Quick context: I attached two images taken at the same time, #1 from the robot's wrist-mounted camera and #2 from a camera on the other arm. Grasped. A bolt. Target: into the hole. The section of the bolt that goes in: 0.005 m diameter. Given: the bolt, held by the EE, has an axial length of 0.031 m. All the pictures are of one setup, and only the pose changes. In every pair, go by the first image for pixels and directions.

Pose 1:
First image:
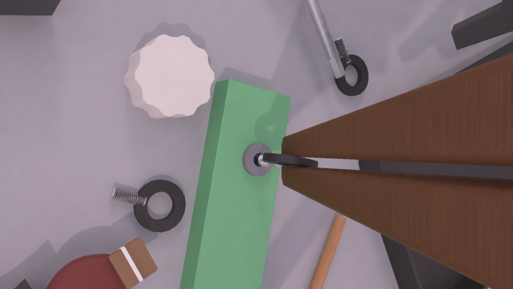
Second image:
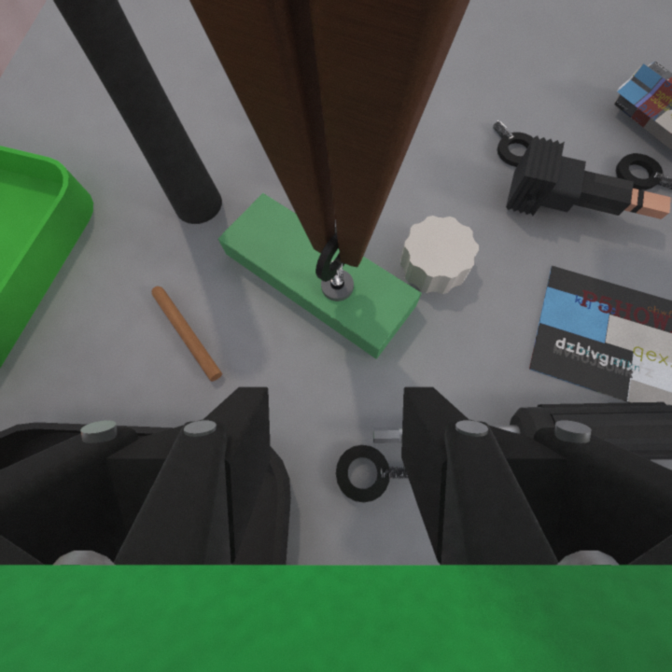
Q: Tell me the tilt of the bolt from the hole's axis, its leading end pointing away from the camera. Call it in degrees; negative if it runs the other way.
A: 0
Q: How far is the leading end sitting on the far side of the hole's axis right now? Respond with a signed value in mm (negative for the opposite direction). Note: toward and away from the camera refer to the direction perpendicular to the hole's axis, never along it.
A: 0.0
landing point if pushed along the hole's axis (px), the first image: (259, 159)
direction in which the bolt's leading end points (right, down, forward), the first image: [-0.51, 0.00, 0.86]

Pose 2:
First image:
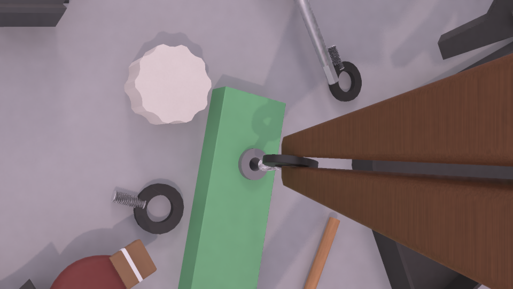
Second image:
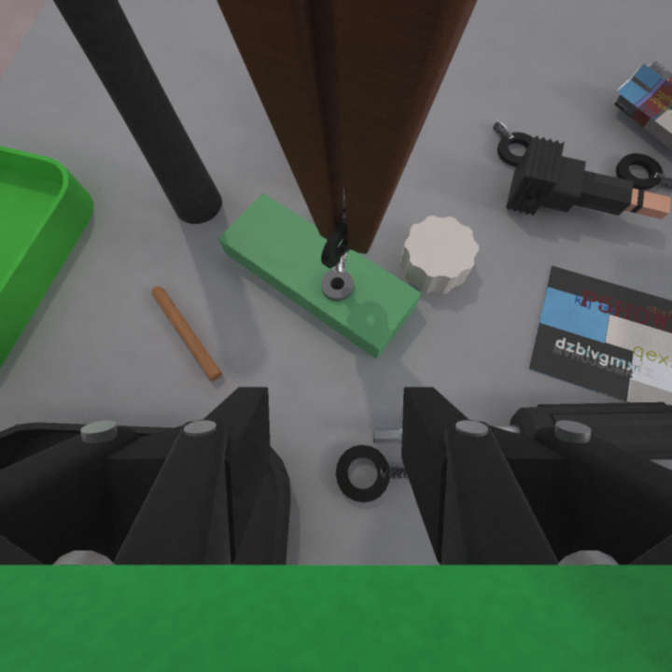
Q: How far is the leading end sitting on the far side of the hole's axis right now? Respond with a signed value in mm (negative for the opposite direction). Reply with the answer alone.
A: -2.2
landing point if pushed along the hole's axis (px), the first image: (251, 164)
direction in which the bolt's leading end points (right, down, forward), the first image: [-0.51, 0.08, 0.86]

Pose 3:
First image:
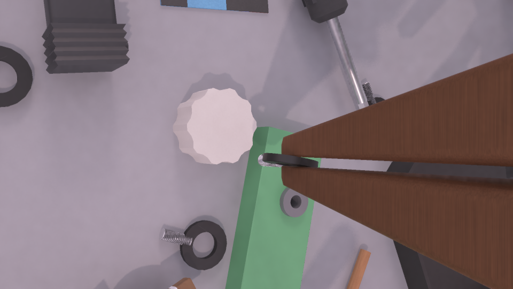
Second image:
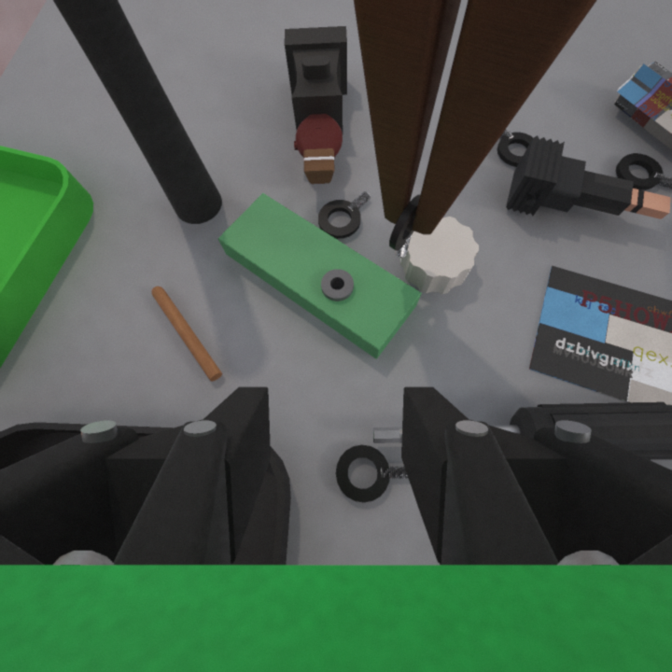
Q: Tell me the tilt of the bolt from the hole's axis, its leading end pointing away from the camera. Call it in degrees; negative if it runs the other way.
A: 0
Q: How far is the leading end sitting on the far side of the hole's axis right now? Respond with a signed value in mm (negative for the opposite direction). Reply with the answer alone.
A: -24.2
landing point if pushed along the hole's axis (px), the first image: (255, 159)
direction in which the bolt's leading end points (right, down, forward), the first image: [-0.51, 0.00, 0.86]

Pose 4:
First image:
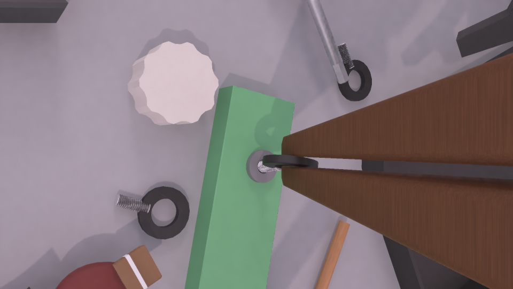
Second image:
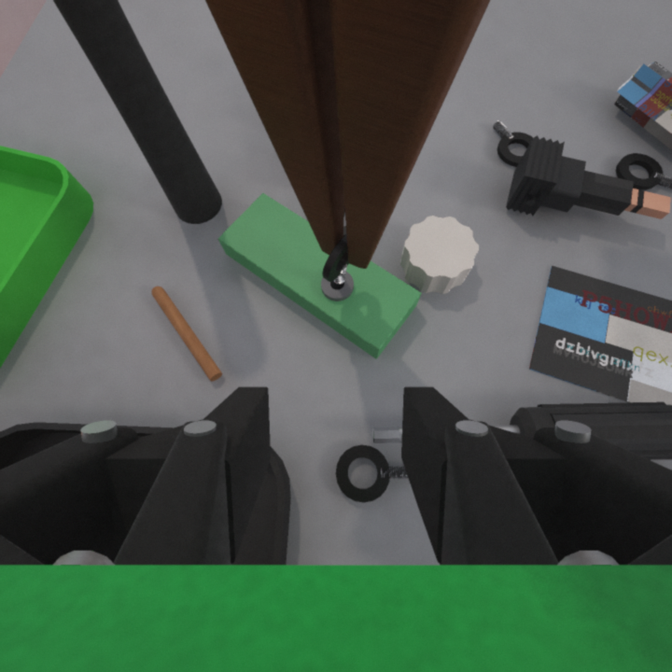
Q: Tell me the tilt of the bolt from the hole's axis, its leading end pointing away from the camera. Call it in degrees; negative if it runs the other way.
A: 0
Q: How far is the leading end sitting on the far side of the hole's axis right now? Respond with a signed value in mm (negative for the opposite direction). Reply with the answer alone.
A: -1.6
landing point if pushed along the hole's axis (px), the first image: (260, 166)
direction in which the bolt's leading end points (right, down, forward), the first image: [-0.52, 0.09, 0.85]

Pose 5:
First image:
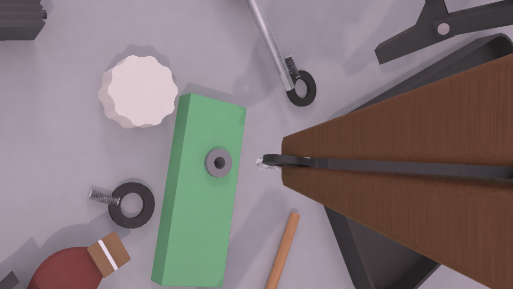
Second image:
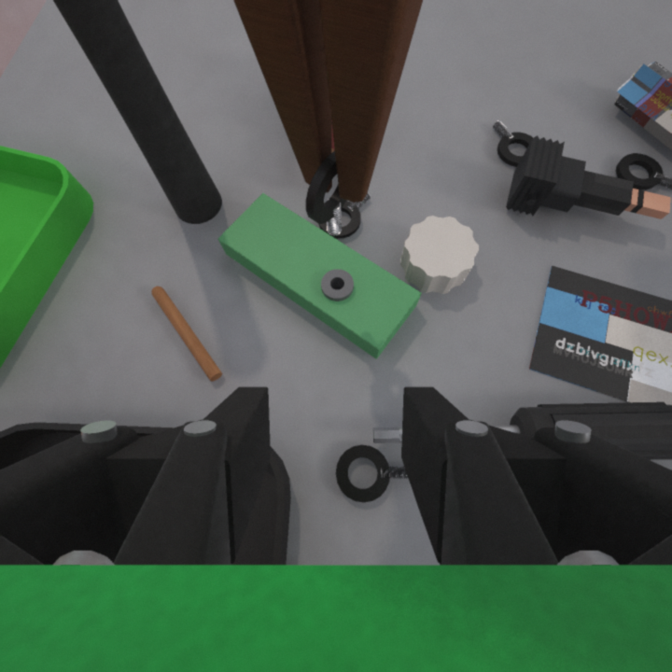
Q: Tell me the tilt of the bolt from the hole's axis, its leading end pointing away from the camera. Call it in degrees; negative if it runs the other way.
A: 0
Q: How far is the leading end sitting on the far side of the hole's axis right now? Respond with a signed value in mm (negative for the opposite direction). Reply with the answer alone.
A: -1.0
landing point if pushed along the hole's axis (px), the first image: (218, 164)
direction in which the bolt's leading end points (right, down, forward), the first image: [-0.55, 0.05, 0.83]

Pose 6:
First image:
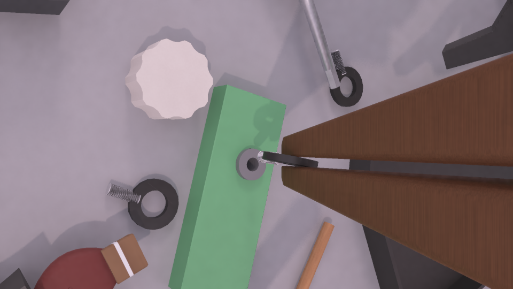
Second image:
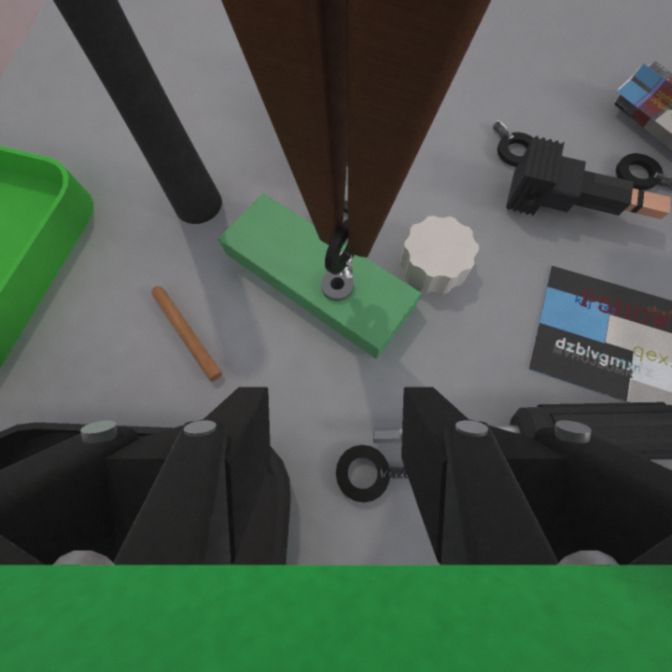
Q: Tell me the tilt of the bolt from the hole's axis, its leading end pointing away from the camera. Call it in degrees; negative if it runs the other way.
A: -1
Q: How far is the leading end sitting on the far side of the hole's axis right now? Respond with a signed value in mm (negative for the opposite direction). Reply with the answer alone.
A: -1.4
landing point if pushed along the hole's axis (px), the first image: (250, 155)
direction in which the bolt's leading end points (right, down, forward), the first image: [-0.52, -0.05, 0.85]
